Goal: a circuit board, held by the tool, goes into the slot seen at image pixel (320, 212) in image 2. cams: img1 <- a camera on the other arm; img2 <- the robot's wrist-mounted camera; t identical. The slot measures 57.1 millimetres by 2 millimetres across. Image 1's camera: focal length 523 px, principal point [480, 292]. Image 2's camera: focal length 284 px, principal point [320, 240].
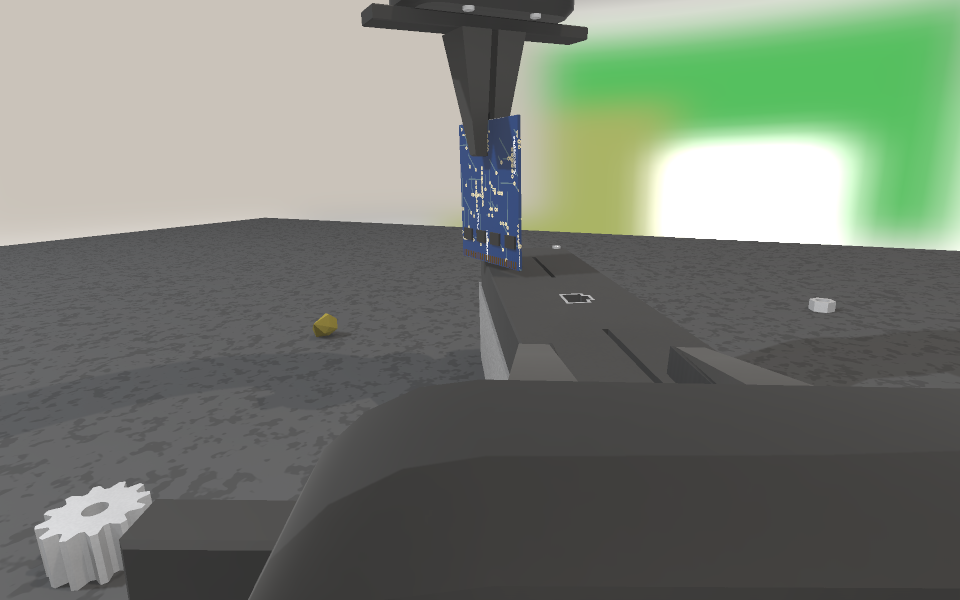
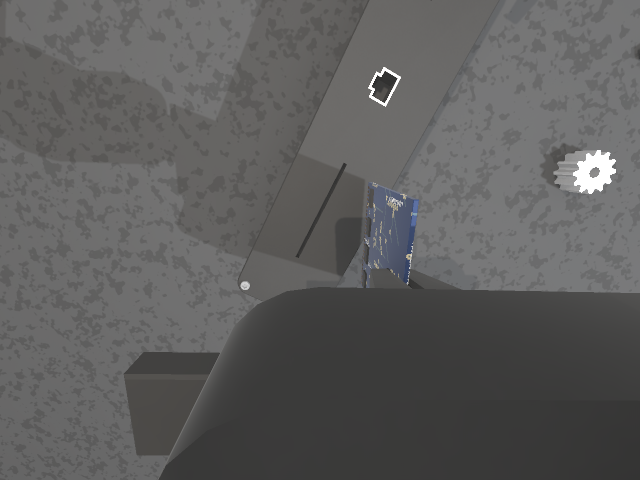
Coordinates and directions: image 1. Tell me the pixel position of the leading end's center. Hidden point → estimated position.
[490, 262]

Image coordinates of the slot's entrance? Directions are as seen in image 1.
[542, 266]

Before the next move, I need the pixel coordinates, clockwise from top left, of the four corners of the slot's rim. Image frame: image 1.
[531, 257], [535, 257], [555, 277], [551, 277]

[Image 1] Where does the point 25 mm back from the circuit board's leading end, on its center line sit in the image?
[488, 213]

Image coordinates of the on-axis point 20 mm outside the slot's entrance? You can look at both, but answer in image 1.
[542, 227]

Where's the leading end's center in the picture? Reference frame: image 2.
[365, 235]

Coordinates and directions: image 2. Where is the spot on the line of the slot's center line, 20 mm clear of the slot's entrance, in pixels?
[320, 219]

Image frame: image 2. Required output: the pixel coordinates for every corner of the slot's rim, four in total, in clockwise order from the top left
[343, 163], [346, 165], [299, 257], [295, 255]

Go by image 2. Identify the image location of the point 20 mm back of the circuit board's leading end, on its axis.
[372, 246]

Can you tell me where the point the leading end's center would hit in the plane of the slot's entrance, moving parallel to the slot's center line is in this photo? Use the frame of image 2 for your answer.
[364, 234]

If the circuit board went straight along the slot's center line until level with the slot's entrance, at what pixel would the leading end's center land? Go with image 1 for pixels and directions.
[490, 268]

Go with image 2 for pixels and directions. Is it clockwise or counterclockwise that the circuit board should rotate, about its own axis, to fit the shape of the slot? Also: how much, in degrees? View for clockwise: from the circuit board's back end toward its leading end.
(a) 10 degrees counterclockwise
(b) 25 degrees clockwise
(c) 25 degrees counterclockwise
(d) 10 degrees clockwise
b

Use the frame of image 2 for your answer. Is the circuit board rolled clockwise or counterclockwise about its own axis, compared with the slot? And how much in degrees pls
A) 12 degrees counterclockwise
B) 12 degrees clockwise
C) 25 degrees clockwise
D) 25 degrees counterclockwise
D

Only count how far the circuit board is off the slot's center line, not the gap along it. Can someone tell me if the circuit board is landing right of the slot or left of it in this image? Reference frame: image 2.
It's landing right of it.

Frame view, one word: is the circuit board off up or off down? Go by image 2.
down

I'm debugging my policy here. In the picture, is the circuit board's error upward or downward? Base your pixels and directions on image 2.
Downward
